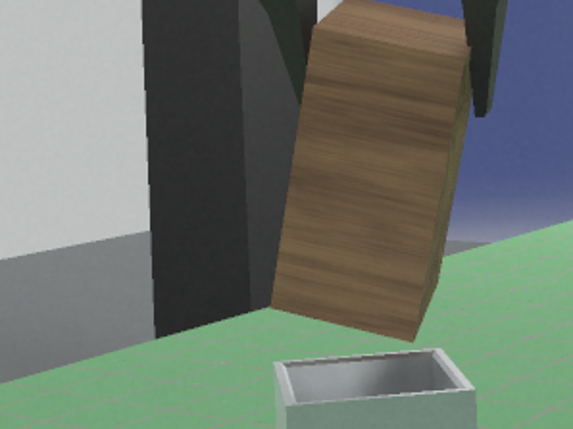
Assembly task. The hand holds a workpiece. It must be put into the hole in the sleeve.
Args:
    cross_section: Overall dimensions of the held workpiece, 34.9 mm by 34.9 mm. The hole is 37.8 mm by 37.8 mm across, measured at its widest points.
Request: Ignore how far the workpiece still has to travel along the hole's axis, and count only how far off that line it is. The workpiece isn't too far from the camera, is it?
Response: Yes, it is.
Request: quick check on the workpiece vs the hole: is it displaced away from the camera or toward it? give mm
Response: away from the camera, 5.3 mm
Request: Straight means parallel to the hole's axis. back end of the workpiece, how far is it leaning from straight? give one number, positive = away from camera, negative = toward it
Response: -16°
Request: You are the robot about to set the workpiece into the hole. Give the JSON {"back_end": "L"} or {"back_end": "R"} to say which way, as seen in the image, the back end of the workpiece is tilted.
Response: {"back_end": "R"}
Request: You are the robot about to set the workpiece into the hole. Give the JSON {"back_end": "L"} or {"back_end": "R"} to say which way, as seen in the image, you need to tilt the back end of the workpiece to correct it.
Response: {"back_end": "L"}
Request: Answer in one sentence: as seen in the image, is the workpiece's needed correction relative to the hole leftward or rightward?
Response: Its needed correction is rightward.
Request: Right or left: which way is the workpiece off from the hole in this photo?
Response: It's off to the left.
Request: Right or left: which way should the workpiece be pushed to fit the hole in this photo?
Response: It should be pushed to the right.
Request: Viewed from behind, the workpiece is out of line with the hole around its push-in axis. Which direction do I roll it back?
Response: Counterclockwise
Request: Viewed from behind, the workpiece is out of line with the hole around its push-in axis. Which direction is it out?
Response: Clockwise
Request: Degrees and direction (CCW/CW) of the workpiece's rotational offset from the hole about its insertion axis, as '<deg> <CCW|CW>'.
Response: 19 CW
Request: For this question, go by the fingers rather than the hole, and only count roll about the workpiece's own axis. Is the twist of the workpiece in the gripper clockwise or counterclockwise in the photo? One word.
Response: counterclockwise
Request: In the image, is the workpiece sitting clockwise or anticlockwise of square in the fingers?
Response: anticlockwise
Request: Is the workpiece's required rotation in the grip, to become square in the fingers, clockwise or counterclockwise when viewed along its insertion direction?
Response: Clockwise
